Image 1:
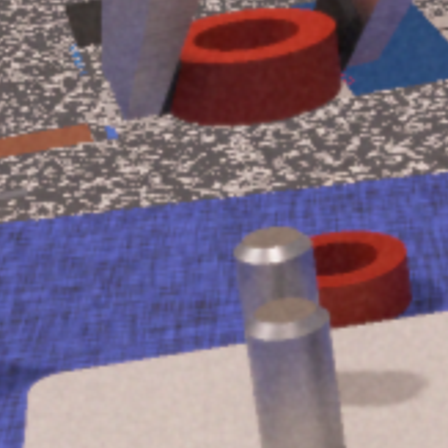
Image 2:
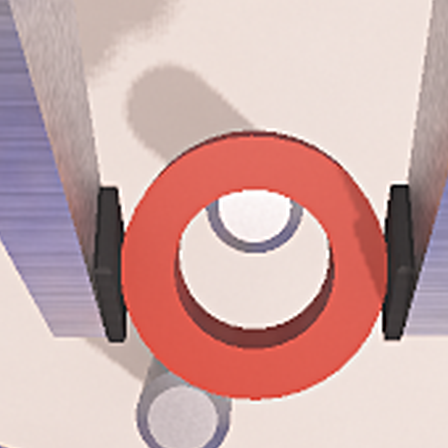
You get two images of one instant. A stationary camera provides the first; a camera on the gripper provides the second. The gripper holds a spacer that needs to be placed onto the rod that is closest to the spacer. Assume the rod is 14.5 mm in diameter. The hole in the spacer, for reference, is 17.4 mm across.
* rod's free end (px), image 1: (285, 310)
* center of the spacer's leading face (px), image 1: (254, 96)
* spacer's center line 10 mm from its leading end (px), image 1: (247, 39)
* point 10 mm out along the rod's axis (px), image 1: (278, 256)
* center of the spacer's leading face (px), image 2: (254, 255)
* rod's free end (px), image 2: (254, 206)
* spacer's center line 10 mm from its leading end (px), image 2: (254, 269)
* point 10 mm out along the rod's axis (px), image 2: (254, 215)
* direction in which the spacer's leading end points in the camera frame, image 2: [-0.01, -0.20, 0.98]
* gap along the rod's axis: 39 mm
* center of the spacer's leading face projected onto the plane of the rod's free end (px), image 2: (254, 214)
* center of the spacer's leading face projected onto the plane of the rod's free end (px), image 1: (283, 308)
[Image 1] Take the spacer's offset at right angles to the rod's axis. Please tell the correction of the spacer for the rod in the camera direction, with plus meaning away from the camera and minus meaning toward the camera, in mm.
-1 mm
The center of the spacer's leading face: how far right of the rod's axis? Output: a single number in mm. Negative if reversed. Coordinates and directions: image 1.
0
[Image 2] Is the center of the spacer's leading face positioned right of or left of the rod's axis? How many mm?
0 mm
